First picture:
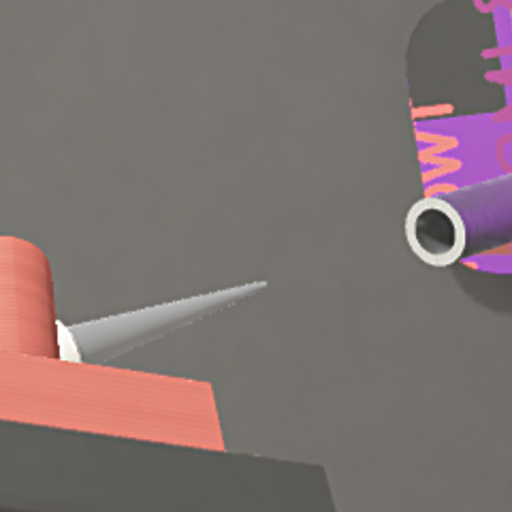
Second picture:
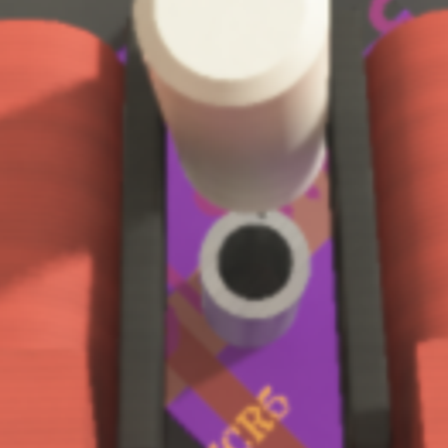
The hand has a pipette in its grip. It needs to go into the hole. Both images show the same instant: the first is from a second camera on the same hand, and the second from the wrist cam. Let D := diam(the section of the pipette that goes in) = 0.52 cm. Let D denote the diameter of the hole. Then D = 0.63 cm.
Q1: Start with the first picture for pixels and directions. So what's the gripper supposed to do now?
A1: Swing the pipette's back end 2 degrees toward the viewer, pivoting on its tip. Then push it straight in.
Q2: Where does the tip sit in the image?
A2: (264, 285)
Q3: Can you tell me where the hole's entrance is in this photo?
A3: (434, 231)
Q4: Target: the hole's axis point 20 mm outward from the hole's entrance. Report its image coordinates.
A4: (334, 263)
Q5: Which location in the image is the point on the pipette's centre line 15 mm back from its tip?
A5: (168, 317)
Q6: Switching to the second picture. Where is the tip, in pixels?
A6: (262, 210)
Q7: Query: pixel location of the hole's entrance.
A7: (255, 262)
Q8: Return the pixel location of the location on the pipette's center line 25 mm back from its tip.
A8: (253, 155)
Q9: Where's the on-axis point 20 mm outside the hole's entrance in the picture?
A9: (259, 233)
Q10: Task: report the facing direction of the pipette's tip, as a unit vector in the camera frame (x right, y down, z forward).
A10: [0.02, 0.30, 0.95]
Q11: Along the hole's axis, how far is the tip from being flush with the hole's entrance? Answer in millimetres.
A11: 32.4 mm
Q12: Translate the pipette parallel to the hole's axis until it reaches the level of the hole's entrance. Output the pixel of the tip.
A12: (255, 260)
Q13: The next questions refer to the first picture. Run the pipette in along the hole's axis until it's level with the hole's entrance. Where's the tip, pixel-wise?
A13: (434, 231)
